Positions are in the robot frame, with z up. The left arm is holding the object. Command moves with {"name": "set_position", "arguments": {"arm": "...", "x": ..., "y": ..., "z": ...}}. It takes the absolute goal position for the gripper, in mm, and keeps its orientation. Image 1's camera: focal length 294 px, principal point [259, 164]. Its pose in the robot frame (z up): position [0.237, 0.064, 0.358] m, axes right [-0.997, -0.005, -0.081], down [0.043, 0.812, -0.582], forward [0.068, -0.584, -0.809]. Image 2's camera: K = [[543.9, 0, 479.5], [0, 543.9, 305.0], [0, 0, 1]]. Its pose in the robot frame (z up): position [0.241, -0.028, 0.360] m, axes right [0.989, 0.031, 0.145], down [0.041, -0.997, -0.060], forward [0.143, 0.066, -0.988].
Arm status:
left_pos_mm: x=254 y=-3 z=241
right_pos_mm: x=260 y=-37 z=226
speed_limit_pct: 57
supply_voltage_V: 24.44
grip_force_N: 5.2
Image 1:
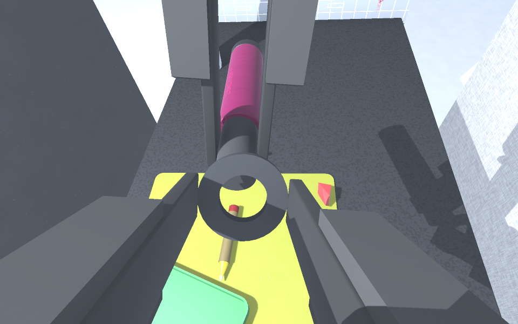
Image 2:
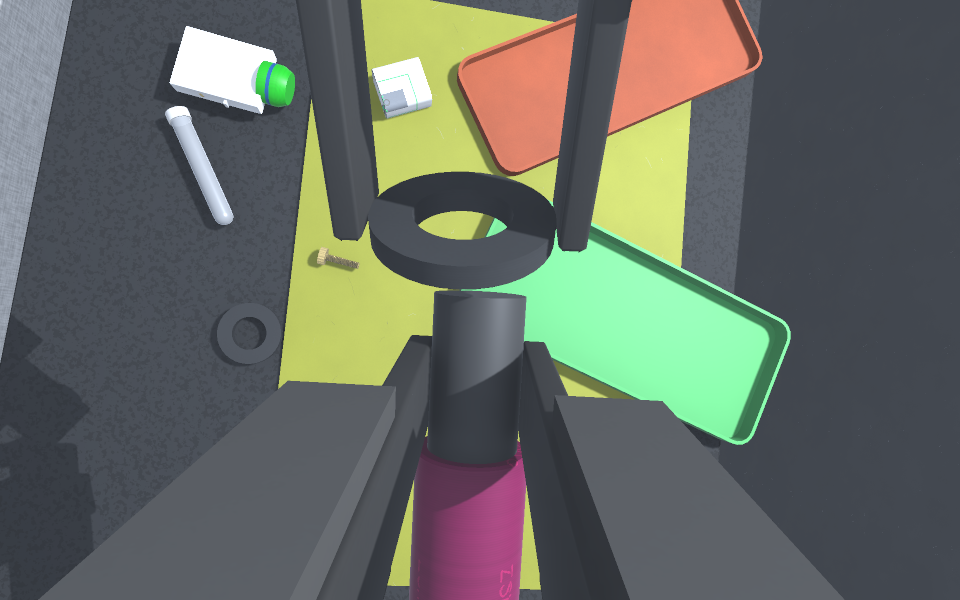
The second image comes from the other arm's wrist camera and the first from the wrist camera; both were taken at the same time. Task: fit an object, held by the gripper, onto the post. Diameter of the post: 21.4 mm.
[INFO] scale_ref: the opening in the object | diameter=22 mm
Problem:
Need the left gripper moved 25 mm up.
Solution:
{"name": "set_position", "arguments": {"arm": "left", "x": 254, "y": -3, "z": 266}}

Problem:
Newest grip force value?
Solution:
5.2 N
